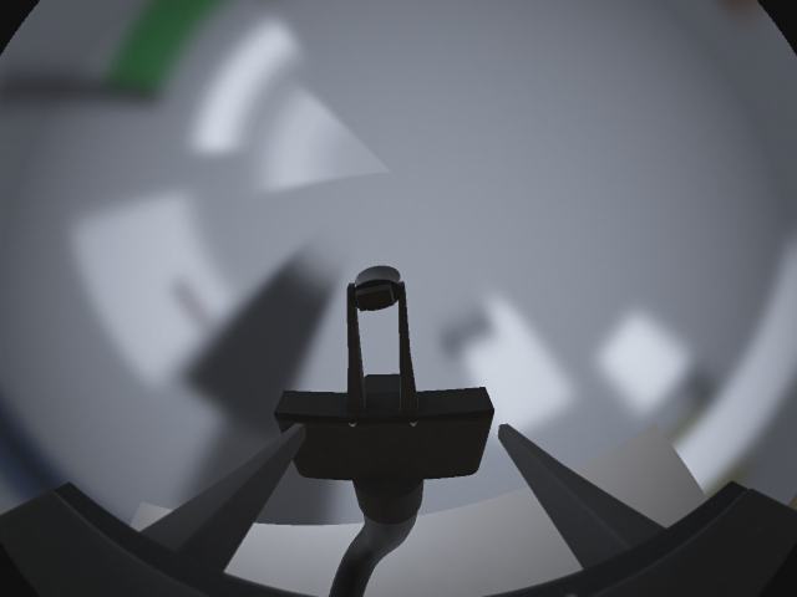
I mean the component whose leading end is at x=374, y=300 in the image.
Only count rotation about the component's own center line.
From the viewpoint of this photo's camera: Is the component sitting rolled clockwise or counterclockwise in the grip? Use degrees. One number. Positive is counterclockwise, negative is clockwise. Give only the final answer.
+10.0

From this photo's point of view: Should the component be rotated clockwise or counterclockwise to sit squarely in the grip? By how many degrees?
clockwise, 10.0°
